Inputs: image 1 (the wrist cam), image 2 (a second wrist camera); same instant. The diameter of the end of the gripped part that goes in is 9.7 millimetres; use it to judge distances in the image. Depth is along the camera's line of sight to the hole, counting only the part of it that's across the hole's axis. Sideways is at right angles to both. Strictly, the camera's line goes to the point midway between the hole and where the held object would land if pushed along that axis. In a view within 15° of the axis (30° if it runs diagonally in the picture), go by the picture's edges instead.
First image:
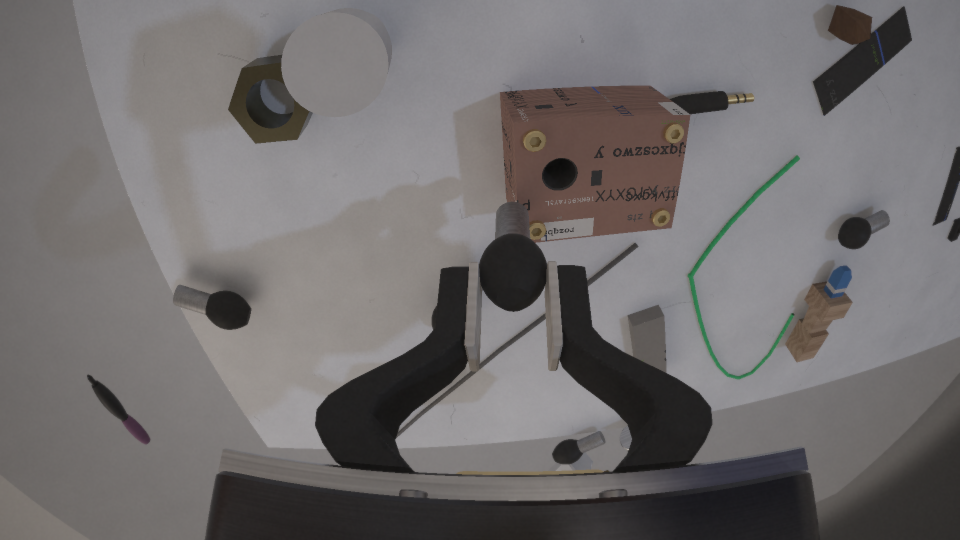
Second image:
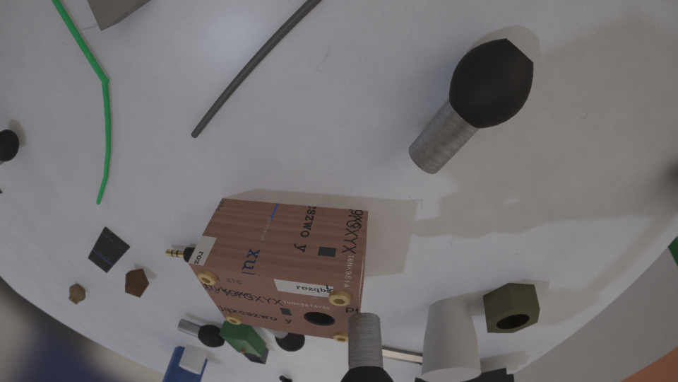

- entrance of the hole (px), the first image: (559, 174)
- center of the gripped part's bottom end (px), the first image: (512, 214)
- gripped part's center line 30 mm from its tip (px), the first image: (513, 281)
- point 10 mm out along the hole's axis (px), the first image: (568, 191)
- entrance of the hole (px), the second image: (319, 319)
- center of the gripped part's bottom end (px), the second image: (363, 319)
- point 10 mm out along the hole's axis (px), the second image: (314, 345)
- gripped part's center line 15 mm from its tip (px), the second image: (365, 365)
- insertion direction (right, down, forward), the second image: [0.14, -0.67, 0.73]
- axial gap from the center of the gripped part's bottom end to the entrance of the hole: 3.0 mm
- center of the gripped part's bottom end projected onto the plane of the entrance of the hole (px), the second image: (364, 310)
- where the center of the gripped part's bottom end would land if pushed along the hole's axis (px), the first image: (510, 209)

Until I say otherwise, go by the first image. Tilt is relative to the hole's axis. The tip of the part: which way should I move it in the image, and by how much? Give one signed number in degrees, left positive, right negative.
7°

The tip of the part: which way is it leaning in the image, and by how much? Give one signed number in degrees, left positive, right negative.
-7°

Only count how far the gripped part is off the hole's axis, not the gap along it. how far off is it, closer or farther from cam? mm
farther, 5.4 mm

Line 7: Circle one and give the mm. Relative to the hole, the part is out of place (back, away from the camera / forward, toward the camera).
Back, away from the camera, 5.4 mm

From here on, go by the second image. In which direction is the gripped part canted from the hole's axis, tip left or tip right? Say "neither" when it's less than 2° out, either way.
left

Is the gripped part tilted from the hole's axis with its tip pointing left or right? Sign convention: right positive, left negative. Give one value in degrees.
-8
